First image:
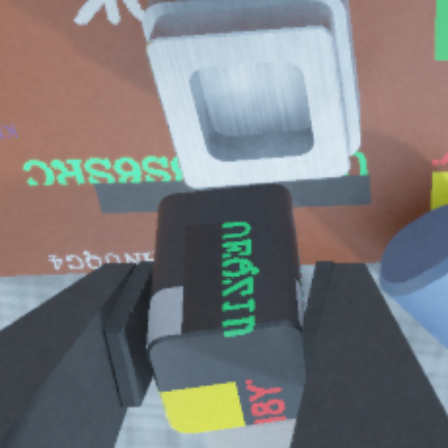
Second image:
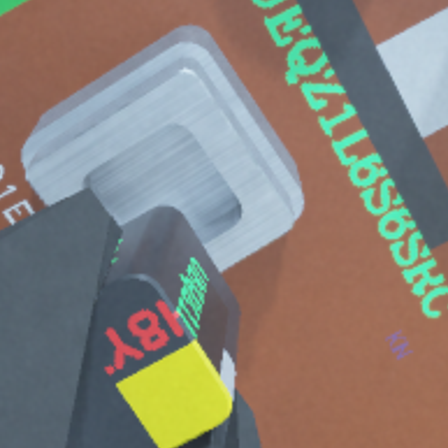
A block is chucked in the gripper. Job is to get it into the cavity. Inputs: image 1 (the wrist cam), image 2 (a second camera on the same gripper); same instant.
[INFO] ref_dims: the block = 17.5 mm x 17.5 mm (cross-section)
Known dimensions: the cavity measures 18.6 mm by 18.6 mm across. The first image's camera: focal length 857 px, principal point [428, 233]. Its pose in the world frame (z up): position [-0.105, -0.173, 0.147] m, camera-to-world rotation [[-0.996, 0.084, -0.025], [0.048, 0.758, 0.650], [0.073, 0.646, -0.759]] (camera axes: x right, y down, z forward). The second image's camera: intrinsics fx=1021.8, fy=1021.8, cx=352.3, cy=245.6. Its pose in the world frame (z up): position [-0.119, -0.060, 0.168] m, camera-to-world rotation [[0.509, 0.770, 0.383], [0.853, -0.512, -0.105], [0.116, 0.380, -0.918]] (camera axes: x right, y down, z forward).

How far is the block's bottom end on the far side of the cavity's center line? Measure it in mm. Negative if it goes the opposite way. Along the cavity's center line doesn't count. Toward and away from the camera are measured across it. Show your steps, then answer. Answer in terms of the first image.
The first image: leading end at [232, 236], cavity at [253, 113]
The second image: leading end at [148, 293], cavity at [163, 199]
Let g be the gap along the axis, d the offset away from the first image's camera, and s the offset to the right in the first image
s ≈ -0.4 mm
In the first image it looks 17.2 mm out along the axis: 0.54 g + 0.84 d = 17.2
In the second image it looks 11.3 mm out along the axis: 0.34 g - 0.41 d - 0.84 s = 11.3
Solving: g = 32.1 mm, d = -0.1 mm
Answer: -0.1
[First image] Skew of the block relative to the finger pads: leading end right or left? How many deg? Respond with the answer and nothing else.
left, 10°
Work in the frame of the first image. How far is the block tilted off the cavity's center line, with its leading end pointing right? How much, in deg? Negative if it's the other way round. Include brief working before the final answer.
Leading end at [232, 236]
20 mm back along its center line: [234, 343]
If it were straight, that would be at [215, 344]
The difference has a component of 18.3 px right
At about 8.46 px/mm, that's 18.3 / 8.46 = 2.2 mm
Its tail end leans asin(2.2 / 20) = 6° that way, so its leading end points left
Answer: -6
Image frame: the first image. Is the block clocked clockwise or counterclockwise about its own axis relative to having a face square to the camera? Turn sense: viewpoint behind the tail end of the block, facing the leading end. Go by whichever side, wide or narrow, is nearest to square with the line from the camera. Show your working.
Across its leading end, its midline runs from [167, 244] to [295, 229]
Square to the camera, that would run from [166, 237] to [296, 235]
So it's rolled about 8° counterclockwise
Answer: counterclockwise
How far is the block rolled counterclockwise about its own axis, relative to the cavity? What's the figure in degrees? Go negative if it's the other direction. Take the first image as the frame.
-3
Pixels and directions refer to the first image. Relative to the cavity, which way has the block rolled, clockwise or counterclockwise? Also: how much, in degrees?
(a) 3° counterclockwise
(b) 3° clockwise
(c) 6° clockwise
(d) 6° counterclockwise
b
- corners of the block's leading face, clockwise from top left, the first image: [154, 193], [289, 179], [301, 274], [179, 289]
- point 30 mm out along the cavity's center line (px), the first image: [236, 229]
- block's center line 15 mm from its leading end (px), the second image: [131, 340]
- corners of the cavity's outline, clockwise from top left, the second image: [72, 182], [179, 115], [250, 216], [147, 279]
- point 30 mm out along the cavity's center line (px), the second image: [149, 284]
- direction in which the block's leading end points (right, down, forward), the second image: [-0.07, -0.29, 0.96]
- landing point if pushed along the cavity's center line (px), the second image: [163, 202]
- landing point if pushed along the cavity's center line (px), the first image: [251, 112]
